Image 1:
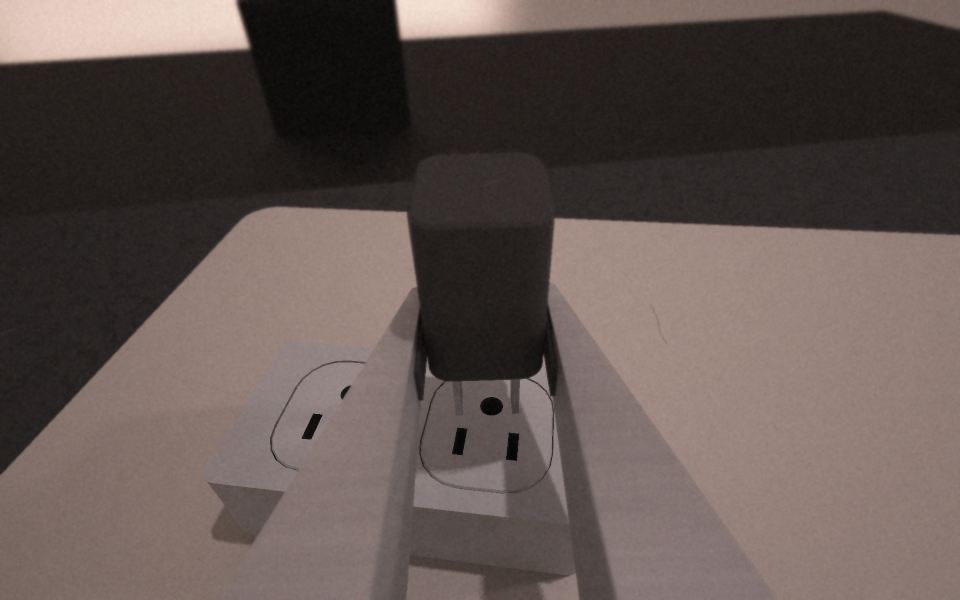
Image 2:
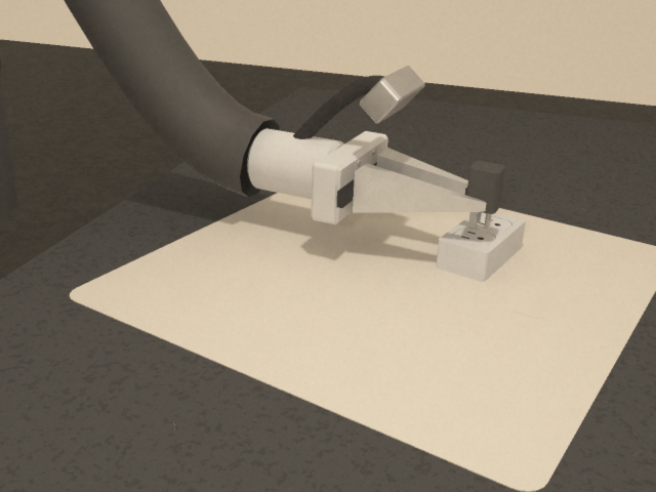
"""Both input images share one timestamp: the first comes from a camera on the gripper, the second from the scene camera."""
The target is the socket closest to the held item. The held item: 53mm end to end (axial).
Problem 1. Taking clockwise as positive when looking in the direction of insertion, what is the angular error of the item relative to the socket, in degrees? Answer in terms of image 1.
-9°

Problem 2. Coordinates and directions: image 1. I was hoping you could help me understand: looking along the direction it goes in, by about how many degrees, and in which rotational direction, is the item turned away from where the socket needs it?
9° counterclockwise

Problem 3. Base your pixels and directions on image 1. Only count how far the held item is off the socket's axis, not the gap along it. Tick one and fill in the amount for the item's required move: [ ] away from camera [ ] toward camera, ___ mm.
Toward camera, 3.8 mm

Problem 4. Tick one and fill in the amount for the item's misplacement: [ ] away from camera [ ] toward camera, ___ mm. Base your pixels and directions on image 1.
Away from camera, 3.8 mm

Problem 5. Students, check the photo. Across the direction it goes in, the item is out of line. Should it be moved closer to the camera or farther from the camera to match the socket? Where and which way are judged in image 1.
Closer
